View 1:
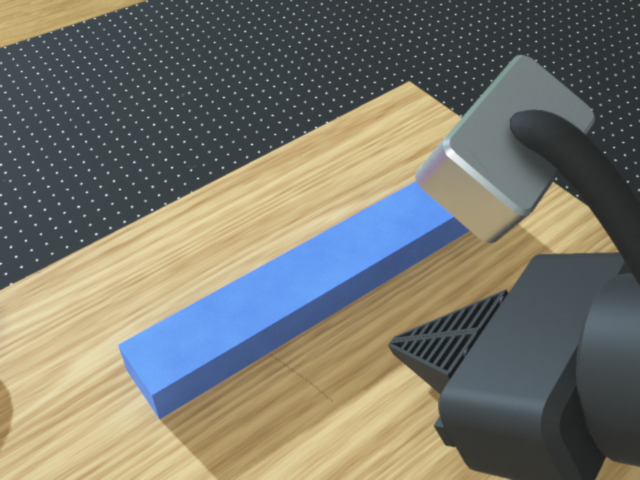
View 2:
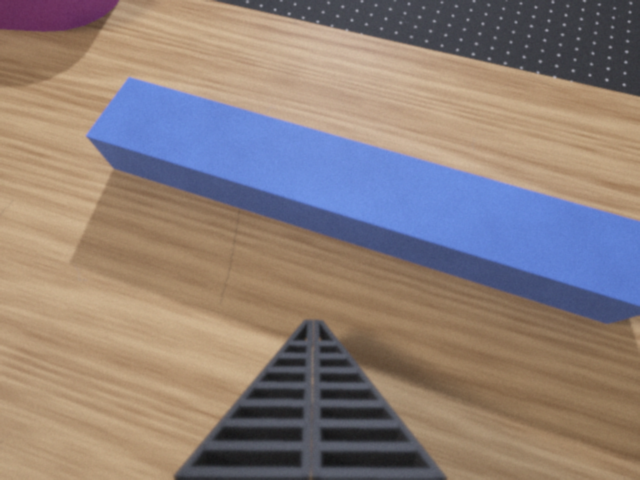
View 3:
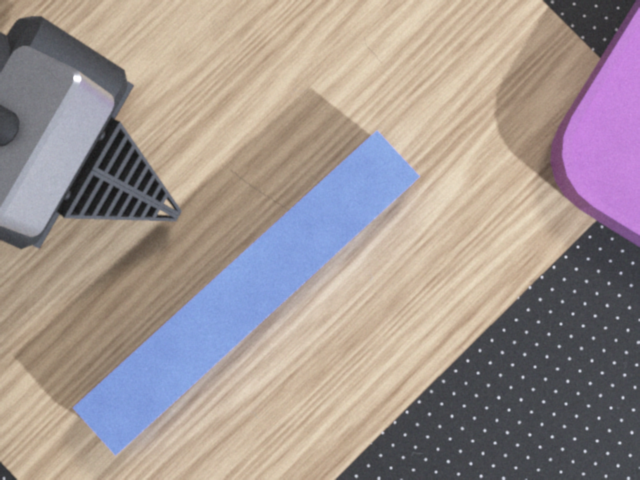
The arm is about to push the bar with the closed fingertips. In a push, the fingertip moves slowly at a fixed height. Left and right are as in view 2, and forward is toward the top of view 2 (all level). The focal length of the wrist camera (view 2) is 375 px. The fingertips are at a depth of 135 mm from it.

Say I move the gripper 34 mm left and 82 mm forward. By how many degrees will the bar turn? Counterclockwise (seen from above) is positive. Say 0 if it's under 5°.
-12
